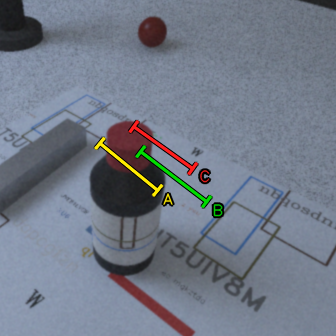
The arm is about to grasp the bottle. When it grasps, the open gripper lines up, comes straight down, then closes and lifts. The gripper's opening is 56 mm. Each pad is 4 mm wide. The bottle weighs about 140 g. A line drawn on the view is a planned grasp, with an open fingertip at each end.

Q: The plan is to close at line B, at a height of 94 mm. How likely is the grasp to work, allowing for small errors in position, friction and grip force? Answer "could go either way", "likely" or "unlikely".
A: unlikely
